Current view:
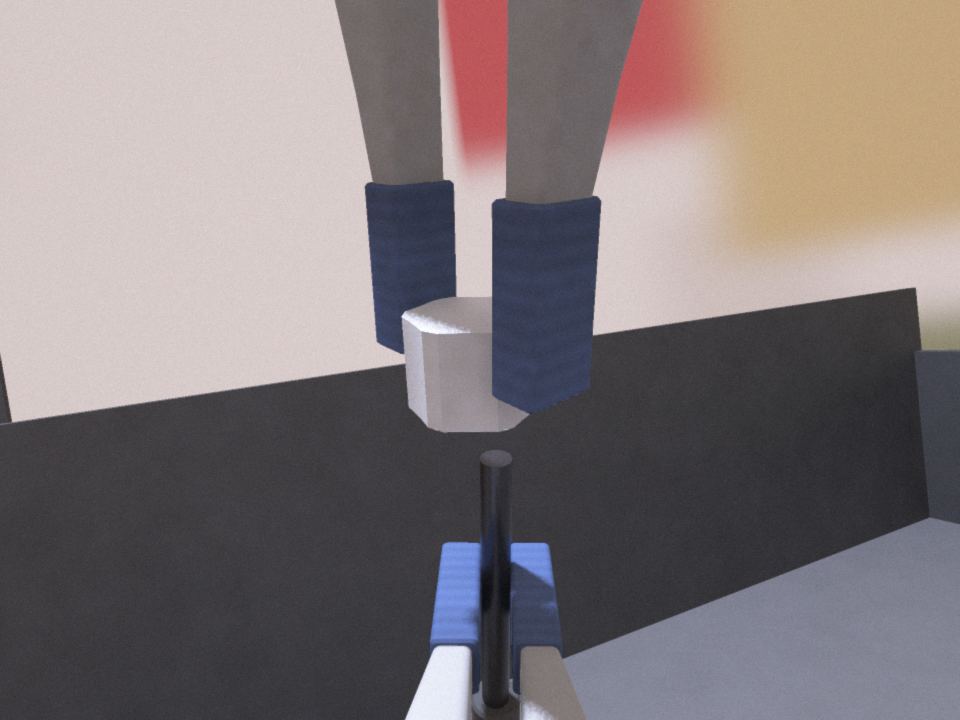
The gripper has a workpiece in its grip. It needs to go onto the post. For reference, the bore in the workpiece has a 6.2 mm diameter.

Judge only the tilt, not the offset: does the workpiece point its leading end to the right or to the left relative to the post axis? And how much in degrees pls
right, 1°

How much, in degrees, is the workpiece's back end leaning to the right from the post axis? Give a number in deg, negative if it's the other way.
-1

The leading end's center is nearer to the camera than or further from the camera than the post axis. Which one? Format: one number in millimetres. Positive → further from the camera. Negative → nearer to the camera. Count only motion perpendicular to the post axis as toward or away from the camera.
-8.5

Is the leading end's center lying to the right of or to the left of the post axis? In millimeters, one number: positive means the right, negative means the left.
-3.6

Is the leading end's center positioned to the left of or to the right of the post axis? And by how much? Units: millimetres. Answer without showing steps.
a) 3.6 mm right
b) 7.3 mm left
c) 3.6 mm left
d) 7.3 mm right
c

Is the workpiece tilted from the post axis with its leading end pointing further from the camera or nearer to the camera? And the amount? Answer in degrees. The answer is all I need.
nearer, 1°

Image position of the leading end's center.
[474, 404]

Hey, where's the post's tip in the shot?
[496, 458]

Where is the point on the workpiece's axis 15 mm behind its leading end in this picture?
[471, 314]

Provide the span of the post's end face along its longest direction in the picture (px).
32 px

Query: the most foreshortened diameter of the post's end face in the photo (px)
17 px

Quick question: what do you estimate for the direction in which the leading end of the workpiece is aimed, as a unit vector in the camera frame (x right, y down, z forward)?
[0.03, 0.94, 0.35]

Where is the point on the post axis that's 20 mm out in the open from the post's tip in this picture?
[496, 356]

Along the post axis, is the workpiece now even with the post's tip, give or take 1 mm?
no

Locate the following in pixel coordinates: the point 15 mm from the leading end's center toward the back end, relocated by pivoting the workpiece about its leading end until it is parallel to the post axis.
[473, 315]

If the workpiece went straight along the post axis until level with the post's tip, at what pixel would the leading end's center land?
[475, 485]
